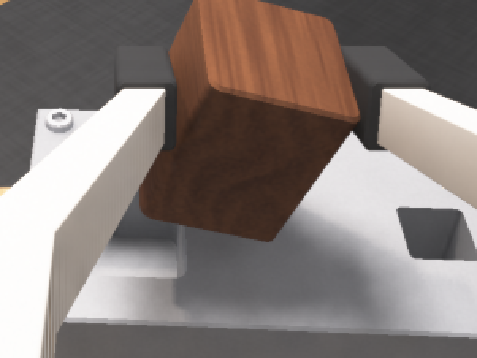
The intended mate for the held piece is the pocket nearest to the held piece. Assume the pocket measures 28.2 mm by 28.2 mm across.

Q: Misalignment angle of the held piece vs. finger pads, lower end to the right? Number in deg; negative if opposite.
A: -17
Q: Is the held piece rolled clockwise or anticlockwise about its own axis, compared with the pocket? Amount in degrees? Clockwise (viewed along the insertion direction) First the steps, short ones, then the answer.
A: Across its lower end, its midline runs from (140, 163) to (262, 189)
Matched to the pocket, that would run from (140, 161) to (263, 191)
So it's rolled about 2° anticlockwise
=> anticlockwise, 2 degrees
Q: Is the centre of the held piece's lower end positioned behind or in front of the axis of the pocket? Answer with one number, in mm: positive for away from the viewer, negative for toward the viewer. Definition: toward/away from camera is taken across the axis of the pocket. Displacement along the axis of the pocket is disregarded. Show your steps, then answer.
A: Lower end at (202, 176), pocket at (117, 221)
Gap along the axis ≈ 13.1 mm
Pushed straight in, it lands at (197, 220)
Its miss has a component of 7.9 px away from the viewer
Scale that way ≈ 3.63 px/mm
Offset = 7.9 / 3.63 = 2.2 mm
=> 2.2
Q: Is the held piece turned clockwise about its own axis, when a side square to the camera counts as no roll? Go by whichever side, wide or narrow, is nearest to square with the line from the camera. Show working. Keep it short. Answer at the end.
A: Across its lower end, its midline runs from (140, 163) to (262, 189)
Square to the camera, that would run from (146, 143) to (260, 211)
So it's rolled about 27° anticlockwise
=> no
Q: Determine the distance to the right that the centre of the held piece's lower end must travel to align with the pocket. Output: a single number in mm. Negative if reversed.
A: -16.5
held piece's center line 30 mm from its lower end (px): (264, 71)
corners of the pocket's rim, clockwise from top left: (55, 170), (182, 175), (187, 278), (44, 273)
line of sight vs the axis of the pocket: 41 degrees
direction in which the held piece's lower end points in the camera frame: [-0.30, 0.71, 0.64]
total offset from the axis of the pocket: 16.7 mm
